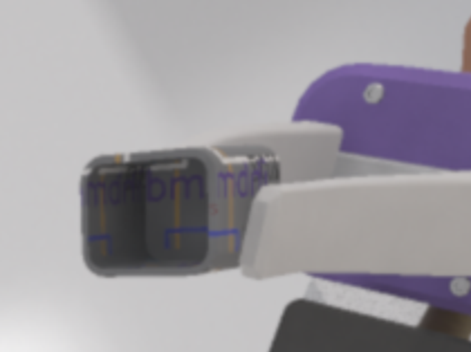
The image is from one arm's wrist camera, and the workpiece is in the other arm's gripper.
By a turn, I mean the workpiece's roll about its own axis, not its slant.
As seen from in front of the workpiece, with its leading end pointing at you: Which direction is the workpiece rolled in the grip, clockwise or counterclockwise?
Counterclockwise
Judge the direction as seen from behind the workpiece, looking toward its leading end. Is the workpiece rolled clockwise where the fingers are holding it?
Yes
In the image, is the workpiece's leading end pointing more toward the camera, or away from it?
Toward
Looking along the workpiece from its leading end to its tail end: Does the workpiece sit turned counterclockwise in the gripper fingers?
Yes
